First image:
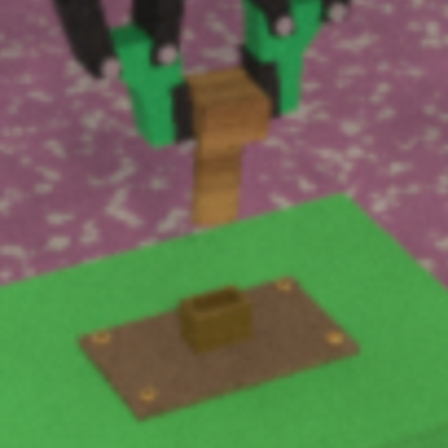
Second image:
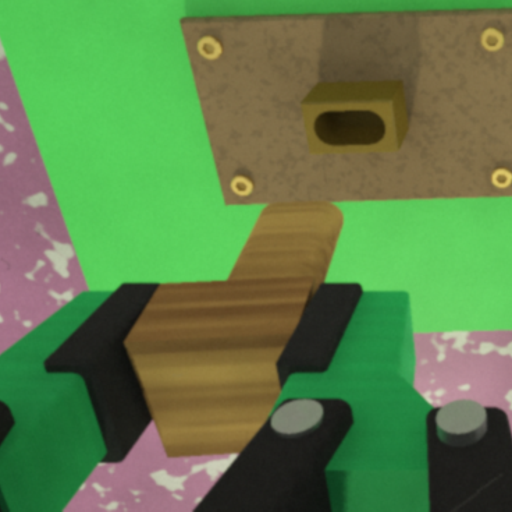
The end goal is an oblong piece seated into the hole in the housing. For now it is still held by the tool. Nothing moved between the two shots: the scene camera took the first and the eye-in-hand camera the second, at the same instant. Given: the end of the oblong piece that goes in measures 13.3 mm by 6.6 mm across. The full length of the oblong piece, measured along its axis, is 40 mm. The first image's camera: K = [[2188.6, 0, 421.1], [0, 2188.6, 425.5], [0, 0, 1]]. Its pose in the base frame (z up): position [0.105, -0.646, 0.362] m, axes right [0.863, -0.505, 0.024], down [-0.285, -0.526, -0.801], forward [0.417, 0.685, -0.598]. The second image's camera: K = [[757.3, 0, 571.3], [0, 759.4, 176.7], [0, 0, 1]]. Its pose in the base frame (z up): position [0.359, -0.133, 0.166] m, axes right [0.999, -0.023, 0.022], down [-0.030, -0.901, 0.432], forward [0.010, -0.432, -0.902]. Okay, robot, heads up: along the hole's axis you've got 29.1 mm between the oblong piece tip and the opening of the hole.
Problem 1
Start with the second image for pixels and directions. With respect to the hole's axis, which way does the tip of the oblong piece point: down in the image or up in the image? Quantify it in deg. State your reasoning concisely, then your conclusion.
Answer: Tip at [302, 219]
30 mm back along its center line: [249, 345]
If it were straight, that would be at [231, 333]
The difference has a component of 14.0 px down in the image
At about 6.53 px/mm, that's 14.0 / 6.53 = 2.1 mm
Its rear end leans asin(2.1 / 30) = 4° that way, so its tip points up in the image
Answer: Up, 4°

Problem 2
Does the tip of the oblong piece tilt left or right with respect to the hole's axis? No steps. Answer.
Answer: Left

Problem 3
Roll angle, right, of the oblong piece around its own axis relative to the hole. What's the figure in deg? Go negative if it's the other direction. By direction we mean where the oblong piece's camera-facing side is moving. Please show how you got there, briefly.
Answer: Across its tip, its midline runs from [260, 220] to [343, 217]
Matched to the hole, that would run from [261, 221] to [343, 216]
So it's rolled about 1° right
Answer: 1

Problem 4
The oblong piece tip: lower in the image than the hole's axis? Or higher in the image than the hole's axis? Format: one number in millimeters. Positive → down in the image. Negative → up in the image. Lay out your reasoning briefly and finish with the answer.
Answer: Tip at [302, 219], hole at [349, 128]
Gap along the axis ≈ 29.1 mm
Pushed straight in, it lands at [346, 147]
Its miss has a component of 20.0 px down in the image
Scale that way ≈ 4.77 px/mm
Offset = 20.0 / 4.77 = 4.2 mm
Answer: 4.2

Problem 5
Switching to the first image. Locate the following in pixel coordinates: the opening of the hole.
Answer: [215, 300]

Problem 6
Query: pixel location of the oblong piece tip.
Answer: [214, 217]

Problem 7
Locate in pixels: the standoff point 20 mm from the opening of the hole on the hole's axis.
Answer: [212, 238]

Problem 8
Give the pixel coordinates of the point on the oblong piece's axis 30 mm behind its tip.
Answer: [220, 120]

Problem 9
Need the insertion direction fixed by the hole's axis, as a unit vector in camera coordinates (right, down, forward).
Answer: [-0.02, 0.80, 0.60]

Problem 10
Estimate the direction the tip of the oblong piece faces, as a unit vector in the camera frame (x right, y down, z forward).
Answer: [-0.11, 0.78, 0.62]

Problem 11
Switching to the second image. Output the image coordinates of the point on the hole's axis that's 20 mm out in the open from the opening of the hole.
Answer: [321, 171]

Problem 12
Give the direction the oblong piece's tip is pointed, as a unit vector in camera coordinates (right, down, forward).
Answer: [-0.08, -0.49, 0.87]

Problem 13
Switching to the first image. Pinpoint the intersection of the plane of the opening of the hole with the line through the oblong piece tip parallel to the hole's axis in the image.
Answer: [217, 309]
